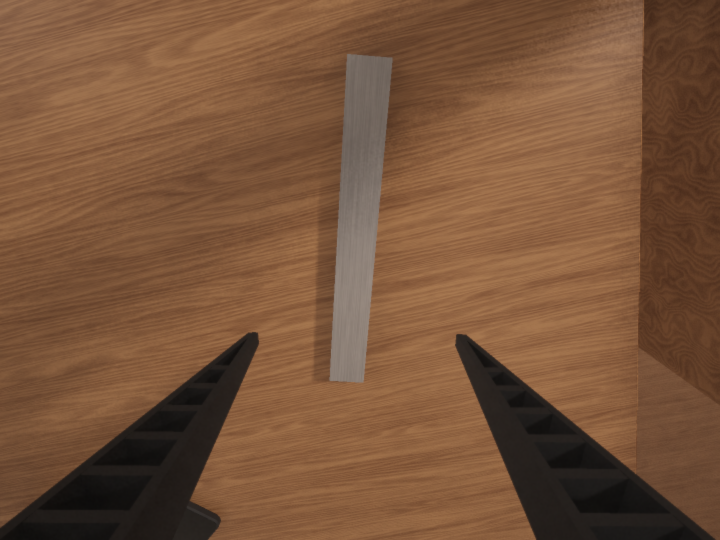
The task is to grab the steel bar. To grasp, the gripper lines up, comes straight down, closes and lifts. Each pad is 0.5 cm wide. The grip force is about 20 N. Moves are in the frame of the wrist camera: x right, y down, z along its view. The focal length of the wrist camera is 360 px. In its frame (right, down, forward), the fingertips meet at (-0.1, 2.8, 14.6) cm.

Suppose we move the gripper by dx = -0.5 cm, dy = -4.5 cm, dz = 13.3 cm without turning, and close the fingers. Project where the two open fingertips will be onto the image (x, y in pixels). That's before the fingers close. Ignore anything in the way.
(300, 247) and (403, 248)

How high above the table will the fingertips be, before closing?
1.2 cm

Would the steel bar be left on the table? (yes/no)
no

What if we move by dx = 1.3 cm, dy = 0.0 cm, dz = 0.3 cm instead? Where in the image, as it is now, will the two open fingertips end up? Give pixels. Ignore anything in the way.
(292, 336) and (485, 338)

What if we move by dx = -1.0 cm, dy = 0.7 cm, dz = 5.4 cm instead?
(267, 333) and (411, 334)

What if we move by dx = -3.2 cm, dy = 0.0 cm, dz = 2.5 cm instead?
(206, 328) and (374, 329)

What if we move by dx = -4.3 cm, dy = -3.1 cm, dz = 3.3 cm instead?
(190, 262) and (351, 263)

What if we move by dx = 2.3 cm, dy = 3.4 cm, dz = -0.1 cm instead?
(313, 423) and (512, 424)

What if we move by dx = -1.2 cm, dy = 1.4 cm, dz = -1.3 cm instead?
(215, 382) and (431, 383)

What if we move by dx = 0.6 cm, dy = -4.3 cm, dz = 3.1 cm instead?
(289, 238) and (452, 240)

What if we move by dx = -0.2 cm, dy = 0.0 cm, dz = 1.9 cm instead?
(266, 330) and (441, 331)
